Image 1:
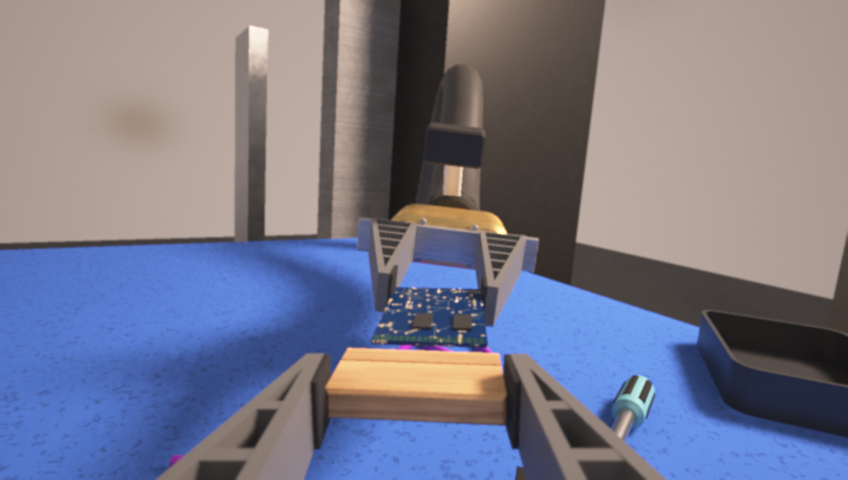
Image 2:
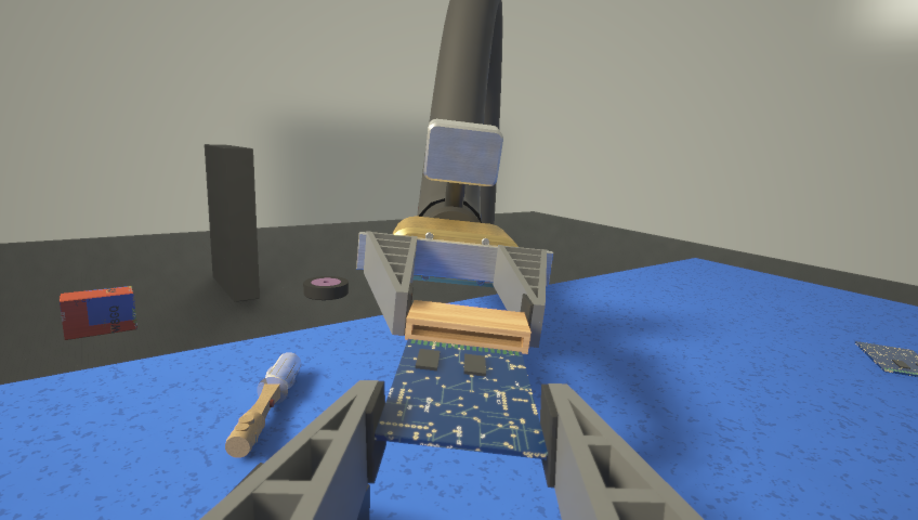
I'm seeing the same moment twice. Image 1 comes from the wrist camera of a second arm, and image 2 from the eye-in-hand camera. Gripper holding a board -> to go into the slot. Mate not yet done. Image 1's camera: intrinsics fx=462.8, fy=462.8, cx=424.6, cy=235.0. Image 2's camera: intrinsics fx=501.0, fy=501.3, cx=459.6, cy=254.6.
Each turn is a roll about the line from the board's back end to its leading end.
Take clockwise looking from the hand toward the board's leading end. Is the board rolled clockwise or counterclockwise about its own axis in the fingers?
Clockwise

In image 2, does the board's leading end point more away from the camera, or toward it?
Away

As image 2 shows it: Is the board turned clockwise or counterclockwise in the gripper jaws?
Clockwise

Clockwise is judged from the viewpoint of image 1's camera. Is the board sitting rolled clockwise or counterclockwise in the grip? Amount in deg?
6° counterclockwise

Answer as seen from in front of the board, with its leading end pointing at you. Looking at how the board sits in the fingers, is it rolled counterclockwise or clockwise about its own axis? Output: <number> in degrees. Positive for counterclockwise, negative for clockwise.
6
